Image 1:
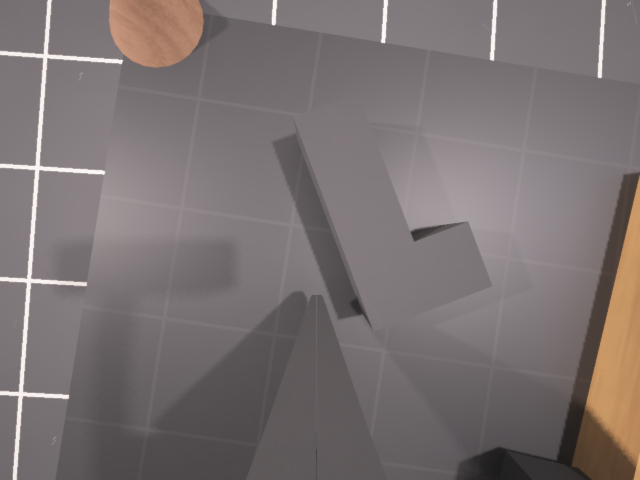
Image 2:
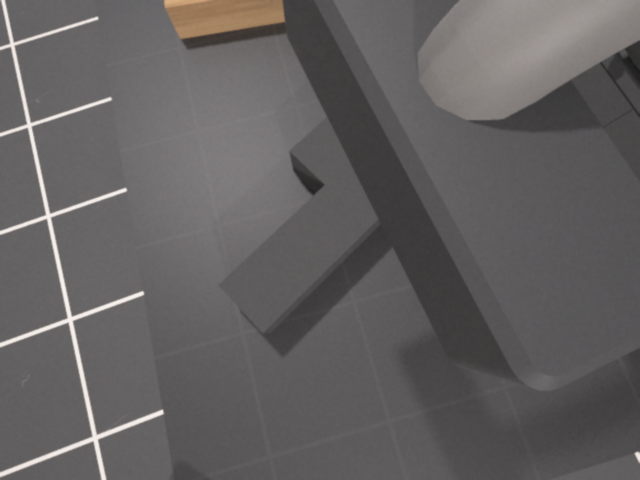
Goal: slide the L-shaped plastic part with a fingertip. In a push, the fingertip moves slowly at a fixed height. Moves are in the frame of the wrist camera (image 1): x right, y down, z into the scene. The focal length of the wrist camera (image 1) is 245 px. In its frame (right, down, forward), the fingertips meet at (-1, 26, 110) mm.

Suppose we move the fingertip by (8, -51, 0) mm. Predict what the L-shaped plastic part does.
It slides, and turns clockwise by about 10° (seen from above).

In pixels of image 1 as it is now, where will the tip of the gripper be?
(334, 186)
